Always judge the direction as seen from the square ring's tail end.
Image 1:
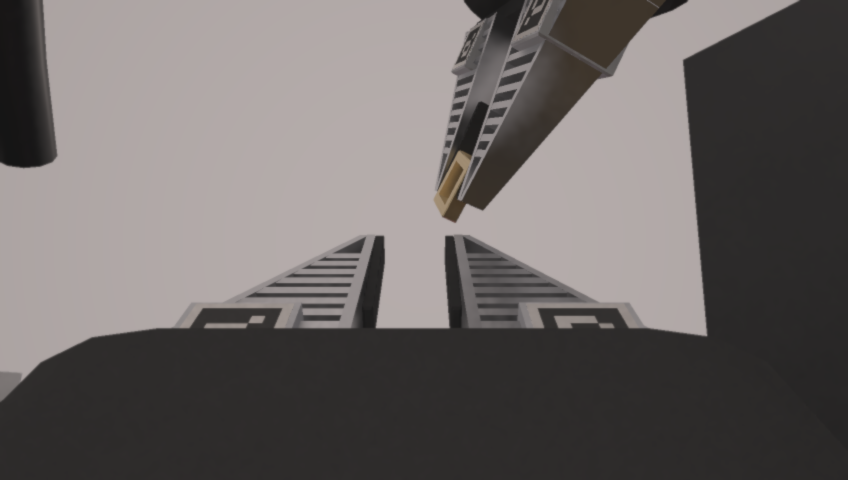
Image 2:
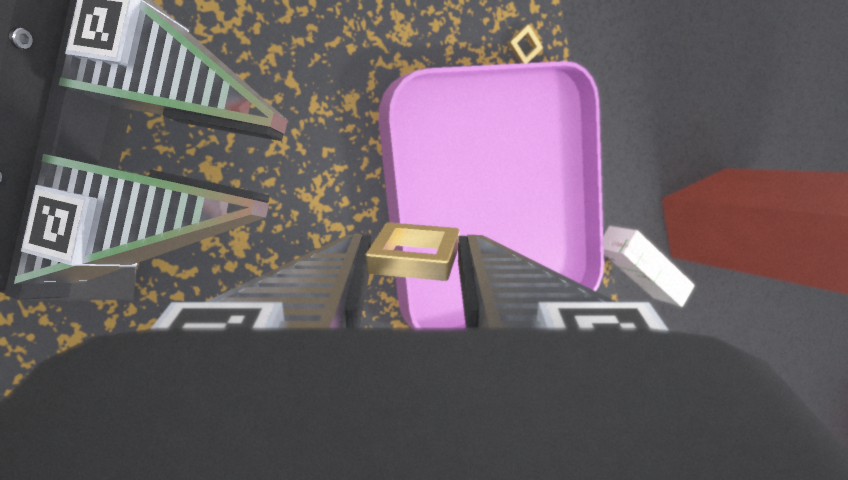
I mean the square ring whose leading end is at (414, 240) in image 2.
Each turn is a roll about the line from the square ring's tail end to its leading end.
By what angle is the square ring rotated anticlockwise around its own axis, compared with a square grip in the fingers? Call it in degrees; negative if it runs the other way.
+11
